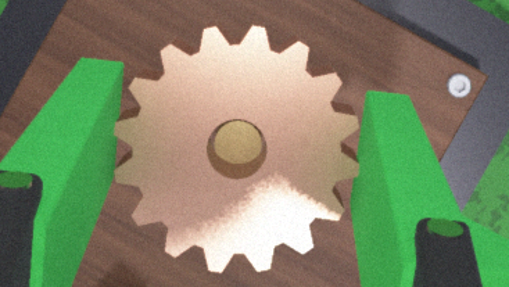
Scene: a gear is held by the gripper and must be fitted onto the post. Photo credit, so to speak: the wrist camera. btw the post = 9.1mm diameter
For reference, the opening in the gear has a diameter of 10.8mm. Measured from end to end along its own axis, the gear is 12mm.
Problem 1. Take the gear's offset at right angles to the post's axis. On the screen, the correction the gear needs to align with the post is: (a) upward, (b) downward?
(b) downward
